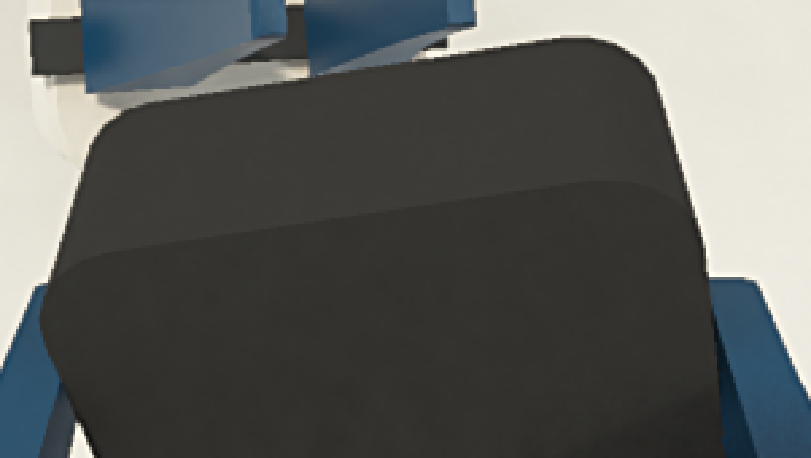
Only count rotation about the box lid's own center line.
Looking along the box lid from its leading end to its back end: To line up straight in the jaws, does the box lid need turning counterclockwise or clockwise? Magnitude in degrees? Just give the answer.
counterclockwise, 10°
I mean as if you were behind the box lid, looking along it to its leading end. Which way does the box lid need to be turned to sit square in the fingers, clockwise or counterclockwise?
clockwise
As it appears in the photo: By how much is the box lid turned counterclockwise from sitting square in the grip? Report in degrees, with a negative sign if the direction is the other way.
10
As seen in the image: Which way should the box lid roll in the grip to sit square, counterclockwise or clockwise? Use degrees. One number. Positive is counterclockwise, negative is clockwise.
-10
